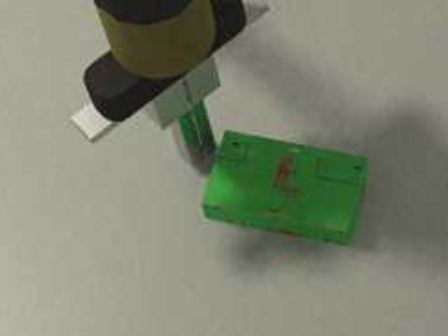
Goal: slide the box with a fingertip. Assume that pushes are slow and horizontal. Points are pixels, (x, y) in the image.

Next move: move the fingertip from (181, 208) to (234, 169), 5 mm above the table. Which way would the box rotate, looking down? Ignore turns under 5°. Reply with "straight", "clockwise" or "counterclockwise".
clockwise

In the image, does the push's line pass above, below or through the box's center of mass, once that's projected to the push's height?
Above it

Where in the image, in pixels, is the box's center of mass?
(286, 188)
